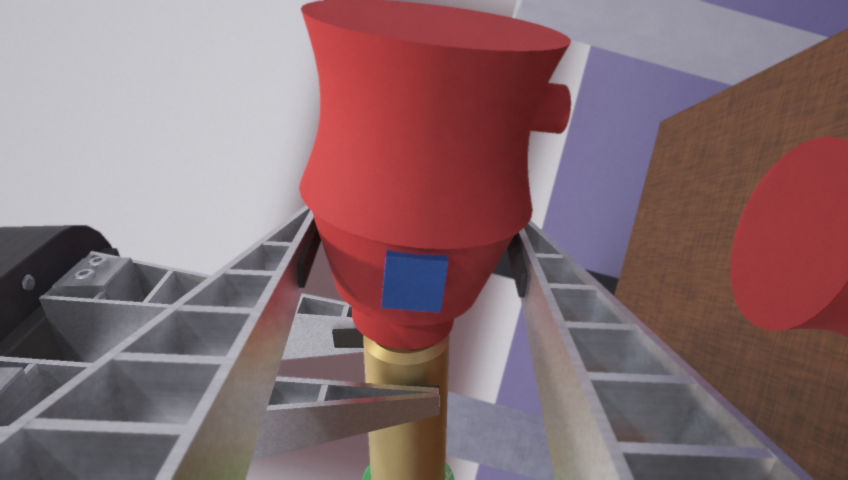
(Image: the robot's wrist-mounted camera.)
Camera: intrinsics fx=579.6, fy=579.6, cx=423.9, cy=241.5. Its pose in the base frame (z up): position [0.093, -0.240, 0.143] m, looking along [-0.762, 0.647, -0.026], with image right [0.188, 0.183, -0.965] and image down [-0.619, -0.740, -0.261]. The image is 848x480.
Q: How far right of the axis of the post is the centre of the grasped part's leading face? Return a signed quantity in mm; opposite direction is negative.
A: -0.9
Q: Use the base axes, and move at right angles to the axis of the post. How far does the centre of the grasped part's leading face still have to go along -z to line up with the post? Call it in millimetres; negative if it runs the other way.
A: 1.4
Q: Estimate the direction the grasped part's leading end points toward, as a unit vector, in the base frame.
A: [-0.92, -0.36, -0.13]
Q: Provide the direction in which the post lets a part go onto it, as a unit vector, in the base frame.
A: [-0.91, -0.35, -0.24]
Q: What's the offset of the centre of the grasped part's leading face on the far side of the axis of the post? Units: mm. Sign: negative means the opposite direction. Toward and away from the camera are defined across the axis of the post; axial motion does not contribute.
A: 4.1
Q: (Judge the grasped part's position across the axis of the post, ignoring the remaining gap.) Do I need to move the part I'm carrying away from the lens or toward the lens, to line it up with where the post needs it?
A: I need to move it toward the lens.
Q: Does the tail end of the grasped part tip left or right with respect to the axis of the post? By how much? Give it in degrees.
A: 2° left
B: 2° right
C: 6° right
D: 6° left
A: C
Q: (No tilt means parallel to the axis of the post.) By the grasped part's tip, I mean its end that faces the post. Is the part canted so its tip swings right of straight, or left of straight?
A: Left
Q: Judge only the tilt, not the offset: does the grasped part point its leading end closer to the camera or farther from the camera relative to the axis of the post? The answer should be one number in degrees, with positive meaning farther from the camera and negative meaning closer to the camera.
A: 1
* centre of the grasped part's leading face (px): (402, 317)
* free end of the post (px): (406, 330)
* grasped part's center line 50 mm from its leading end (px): (423, 140)
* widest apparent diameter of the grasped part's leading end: 101 px
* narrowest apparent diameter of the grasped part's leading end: 60 px
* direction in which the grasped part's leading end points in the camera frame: [-0.11, 0.87, 0.48]
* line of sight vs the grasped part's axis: 54°
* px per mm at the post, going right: 3.8
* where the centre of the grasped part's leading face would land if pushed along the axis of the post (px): (402, 321)
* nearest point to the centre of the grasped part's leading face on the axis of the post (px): (406, 325)
